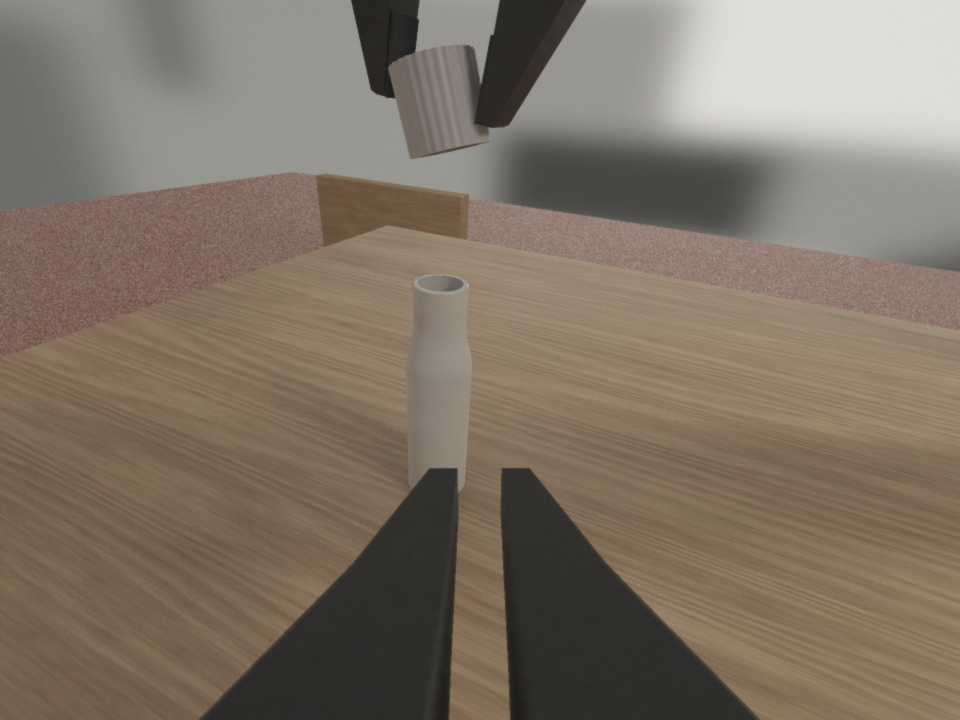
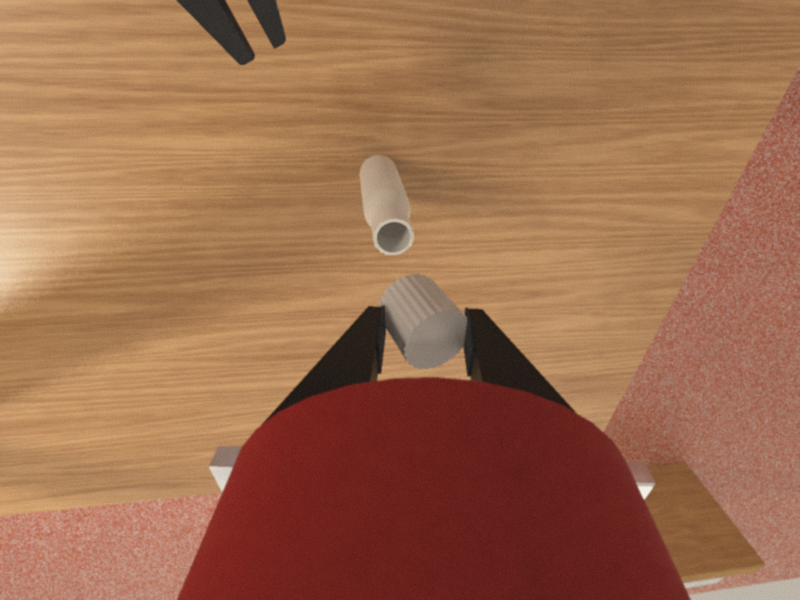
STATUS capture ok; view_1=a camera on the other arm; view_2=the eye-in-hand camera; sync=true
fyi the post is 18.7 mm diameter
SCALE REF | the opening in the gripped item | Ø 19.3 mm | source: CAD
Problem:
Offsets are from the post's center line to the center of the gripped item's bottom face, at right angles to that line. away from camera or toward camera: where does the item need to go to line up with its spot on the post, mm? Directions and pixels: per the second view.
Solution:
toward camera, 7 mm
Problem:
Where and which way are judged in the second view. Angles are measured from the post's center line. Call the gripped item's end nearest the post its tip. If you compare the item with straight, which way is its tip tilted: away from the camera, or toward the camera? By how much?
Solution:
Toward the camera, 3.5 degrees
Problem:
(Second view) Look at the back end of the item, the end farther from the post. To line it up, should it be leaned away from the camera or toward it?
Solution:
Toward it
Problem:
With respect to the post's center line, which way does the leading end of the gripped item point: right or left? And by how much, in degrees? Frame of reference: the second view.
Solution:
Left, 16.0 degrees
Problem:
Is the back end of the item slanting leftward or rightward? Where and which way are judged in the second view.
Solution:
It slants rightward.
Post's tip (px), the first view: (440, 283)
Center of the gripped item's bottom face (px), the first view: (450, 150)
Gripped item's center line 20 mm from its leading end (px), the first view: (434, 74)
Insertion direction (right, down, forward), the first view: [-0.06, 0.87, 0.50]
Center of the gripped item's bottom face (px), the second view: (408, 302)
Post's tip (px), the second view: (393, 237)
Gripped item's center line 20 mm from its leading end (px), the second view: (432, 334)
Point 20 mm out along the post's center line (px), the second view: (398, 259)
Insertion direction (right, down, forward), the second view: [-0.12, -0.58, 0.81]
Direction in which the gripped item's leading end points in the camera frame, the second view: [-0.40, -0.54, 0.74]
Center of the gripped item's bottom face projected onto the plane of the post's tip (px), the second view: (396, 251)
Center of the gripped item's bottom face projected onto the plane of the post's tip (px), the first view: (447, 276)
